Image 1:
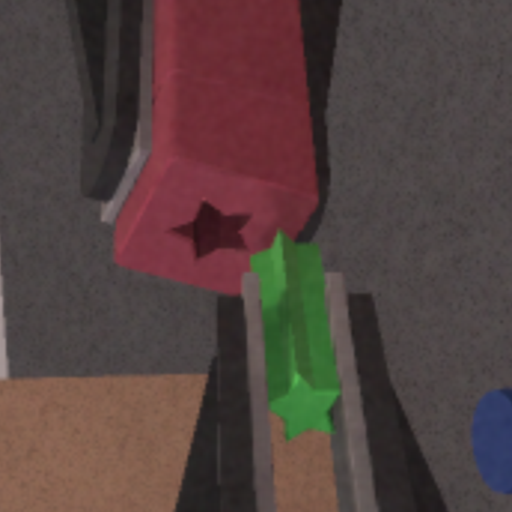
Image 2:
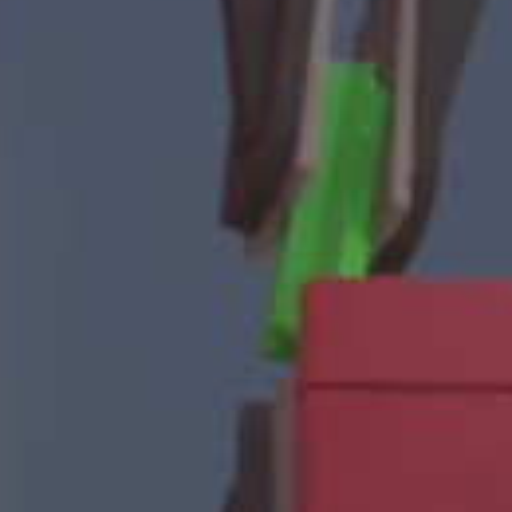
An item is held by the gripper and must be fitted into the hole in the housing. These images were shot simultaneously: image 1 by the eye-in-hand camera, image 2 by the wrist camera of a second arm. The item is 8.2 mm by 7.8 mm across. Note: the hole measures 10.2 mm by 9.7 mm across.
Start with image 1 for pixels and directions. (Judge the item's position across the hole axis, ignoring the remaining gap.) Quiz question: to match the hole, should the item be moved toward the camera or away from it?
Toward it

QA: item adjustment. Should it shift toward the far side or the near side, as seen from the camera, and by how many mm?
Near side, 3.5 mm

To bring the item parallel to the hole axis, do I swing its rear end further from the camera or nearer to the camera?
further

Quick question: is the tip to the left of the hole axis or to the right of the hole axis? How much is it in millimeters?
right, 8.2 mm

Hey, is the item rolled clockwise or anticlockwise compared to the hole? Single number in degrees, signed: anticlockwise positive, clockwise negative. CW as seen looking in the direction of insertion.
-2

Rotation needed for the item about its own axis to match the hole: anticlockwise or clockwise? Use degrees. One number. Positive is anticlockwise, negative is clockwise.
2
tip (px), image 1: (286, 258)
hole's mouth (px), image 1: (214, 233)
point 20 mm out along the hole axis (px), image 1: (218, 370)
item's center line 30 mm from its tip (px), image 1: (303, 401)
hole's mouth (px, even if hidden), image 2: (407, 367)
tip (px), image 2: (302, 353)
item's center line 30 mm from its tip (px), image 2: (346, 94)
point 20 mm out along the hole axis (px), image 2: (397, 236)
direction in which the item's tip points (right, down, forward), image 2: [-0.15, 0.77, -0.62]
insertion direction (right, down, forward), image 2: [-0.01, 0.54, -0.84]
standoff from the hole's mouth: 1.3 mm
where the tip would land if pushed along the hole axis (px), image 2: (302, 362)
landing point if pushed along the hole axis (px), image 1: (285, 250)
